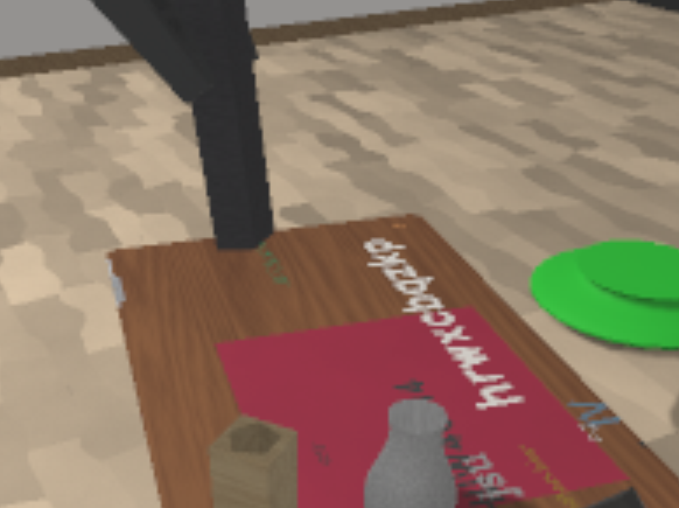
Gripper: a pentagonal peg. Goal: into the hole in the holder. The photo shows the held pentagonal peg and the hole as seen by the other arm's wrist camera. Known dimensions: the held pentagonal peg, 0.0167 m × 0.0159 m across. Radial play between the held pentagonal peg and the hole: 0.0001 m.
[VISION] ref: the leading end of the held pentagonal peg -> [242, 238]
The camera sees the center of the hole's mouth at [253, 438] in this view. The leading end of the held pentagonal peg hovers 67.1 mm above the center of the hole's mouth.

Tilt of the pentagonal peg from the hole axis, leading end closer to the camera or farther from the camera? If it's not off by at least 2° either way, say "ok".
ok
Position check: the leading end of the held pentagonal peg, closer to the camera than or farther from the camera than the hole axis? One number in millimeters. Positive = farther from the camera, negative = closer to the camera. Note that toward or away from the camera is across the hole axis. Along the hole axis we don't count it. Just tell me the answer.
-1.2
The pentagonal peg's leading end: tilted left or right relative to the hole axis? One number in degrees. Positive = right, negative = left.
6
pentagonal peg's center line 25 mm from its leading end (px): [227, 144]
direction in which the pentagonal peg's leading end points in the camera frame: [0.11, 0.78, 0.61]
